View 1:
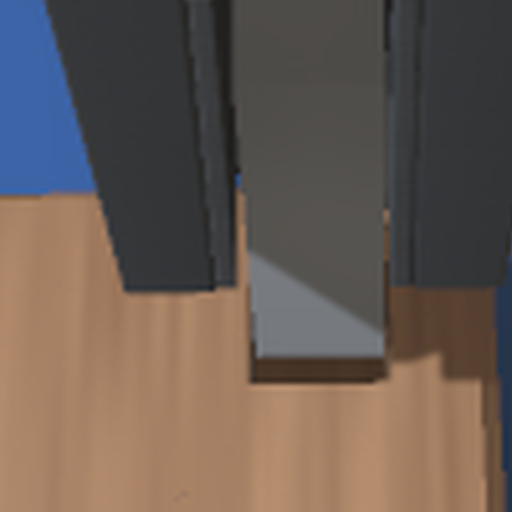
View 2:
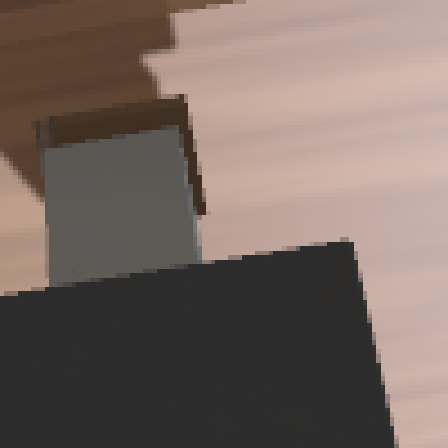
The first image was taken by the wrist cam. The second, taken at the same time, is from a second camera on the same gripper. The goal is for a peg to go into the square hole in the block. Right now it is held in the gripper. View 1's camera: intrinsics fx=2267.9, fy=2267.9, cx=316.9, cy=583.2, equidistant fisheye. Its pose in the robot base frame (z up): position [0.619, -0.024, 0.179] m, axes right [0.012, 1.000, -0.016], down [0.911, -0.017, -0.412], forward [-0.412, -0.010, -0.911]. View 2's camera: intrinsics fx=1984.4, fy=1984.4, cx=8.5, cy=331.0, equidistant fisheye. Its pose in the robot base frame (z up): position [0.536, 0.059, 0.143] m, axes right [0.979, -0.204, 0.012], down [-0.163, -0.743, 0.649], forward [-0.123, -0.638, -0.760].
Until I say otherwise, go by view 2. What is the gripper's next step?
It's lined up and straight, so guide it straight in.
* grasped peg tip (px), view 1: (319, 301)
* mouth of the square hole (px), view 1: (319, 322)
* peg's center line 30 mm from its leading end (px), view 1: (310, 65)
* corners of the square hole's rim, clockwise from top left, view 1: (249, 263), (388, 261), (392, 382), (248, 385)
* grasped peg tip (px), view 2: (121, 192)
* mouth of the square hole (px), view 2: (121, 168)
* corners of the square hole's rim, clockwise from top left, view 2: (32, 120), (185, 93), (207, 215), (61, 239)
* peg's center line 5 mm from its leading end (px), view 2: (126, 234)
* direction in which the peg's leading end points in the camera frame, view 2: [-0.01, -0.65, 0.76]
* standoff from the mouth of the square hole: 2.8 mm
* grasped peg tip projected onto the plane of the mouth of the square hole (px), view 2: (119, 169)
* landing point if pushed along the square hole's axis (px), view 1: (319, 320)
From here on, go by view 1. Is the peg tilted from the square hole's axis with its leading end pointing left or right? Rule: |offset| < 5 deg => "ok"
ok
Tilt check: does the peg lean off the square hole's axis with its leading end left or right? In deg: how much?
0 deg
